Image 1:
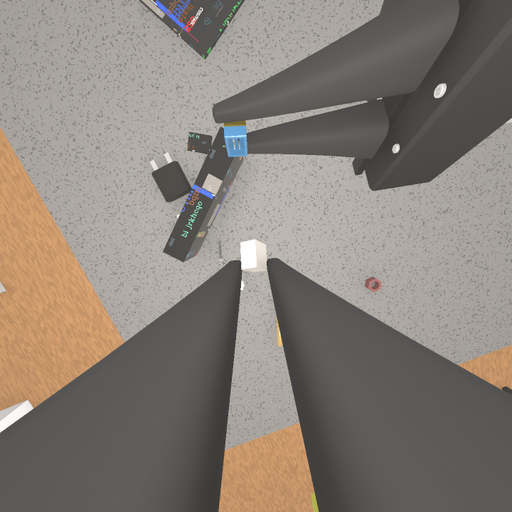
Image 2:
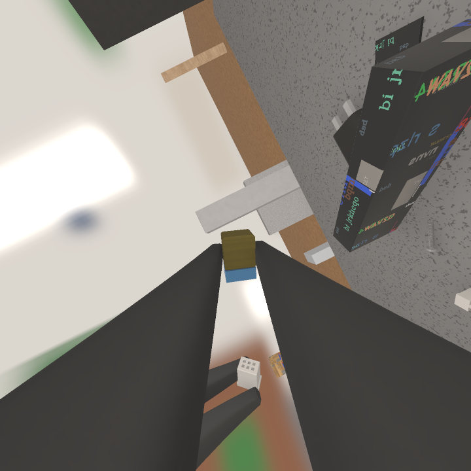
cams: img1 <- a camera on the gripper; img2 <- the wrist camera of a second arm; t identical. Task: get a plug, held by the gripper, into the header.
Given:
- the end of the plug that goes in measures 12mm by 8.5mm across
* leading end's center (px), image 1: (253, 243)
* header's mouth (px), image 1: (236, 147)
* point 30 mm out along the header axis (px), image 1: (238, 194)
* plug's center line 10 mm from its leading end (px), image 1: (254, 261)
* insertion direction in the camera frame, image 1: [-0.06, -0.97, 0.22]
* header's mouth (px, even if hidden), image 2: (239, 275)
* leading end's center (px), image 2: (248, 365)
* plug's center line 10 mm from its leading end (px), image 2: (249, 376)
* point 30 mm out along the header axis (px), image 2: (242, 319)
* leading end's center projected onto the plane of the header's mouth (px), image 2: (243, 281)
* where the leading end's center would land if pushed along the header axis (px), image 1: (248, 148)
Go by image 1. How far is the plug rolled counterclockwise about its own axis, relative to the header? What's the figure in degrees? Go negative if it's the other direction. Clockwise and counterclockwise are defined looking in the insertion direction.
28
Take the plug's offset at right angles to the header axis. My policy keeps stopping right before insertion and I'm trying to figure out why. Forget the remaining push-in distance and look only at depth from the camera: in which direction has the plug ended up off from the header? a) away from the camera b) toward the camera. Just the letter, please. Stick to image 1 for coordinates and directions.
a
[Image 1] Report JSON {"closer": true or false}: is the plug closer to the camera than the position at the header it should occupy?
{"closer": false}
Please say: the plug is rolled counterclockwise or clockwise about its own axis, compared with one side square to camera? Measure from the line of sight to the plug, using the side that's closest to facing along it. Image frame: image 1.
counterclockwise
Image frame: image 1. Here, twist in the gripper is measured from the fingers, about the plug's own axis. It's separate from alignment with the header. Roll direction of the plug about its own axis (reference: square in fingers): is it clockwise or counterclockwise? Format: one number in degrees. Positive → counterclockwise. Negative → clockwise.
28
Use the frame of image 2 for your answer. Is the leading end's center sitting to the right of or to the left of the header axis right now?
right
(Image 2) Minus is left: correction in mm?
-2 mm
